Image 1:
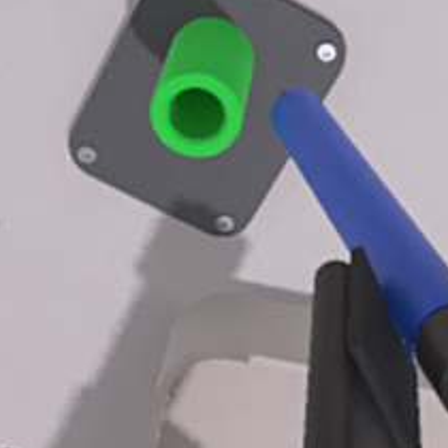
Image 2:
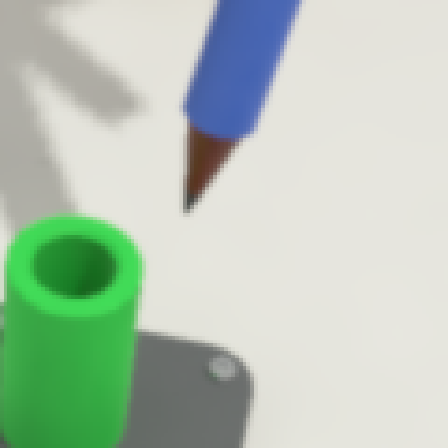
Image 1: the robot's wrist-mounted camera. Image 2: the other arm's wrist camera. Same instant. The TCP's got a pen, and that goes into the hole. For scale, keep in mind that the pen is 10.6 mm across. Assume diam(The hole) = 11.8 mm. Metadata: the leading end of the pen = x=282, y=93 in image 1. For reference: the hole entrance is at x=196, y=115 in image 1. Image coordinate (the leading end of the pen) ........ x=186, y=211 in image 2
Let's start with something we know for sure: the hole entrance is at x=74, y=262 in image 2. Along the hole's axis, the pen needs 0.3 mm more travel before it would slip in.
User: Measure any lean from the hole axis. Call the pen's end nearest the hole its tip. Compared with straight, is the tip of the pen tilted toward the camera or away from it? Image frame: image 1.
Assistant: The tip is tilted 10° away from the camera.
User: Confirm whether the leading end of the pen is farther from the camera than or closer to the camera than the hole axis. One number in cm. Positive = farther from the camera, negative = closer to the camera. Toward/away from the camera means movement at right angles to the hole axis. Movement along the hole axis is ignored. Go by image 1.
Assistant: -0.9
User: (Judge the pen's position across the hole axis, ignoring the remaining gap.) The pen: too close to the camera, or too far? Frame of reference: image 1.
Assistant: Too close
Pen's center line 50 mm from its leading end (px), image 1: x=334, y=168
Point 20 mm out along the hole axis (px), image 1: x=184, y=155
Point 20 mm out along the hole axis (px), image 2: x=83, y=157
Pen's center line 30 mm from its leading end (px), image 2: x=248, y=30
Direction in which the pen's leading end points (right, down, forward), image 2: [-0.25, 0.77, 0.58]
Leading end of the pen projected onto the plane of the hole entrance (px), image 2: x=186, y=213
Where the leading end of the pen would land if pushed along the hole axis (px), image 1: x=282, y=93
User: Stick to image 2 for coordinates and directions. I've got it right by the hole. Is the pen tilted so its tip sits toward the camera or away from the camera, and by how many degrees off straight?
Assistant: Tip toward the camera, 11°
